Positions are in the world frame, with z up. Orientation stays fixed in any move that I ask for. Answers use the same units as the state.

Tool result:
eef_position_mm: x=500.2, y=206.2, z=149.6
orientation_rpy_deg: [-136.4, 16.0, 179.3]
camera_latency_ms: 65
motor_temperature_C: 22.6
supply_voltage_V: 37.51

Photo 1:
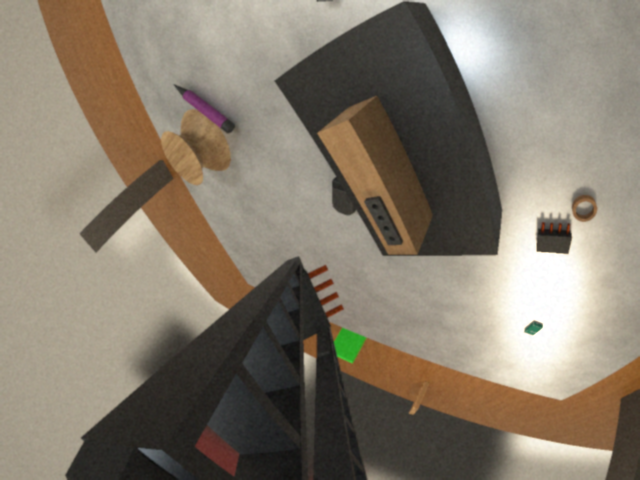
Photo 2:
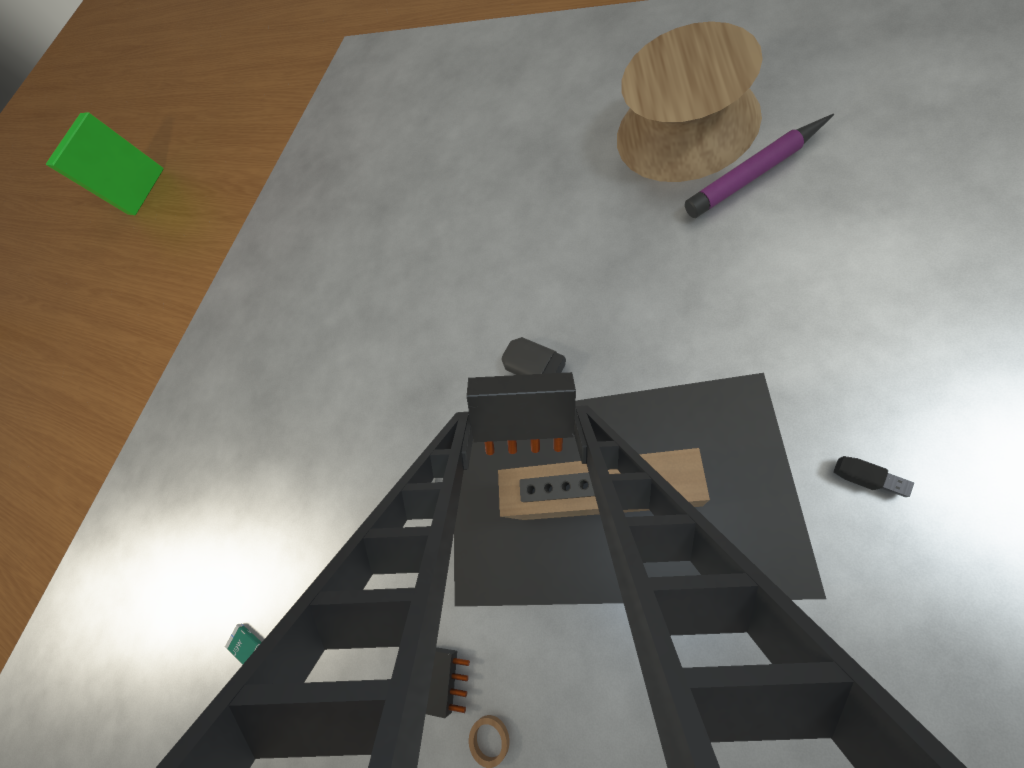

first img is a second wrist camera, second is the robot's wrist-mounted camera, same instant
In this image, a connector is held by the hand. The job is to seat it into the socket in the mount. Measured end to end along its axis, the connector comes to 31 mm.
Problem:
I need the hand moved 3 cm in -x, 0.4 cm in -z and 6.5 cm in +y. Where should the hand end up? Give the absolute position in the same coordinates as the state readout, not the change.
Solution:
x=470.2, y=271.2, z=145.6
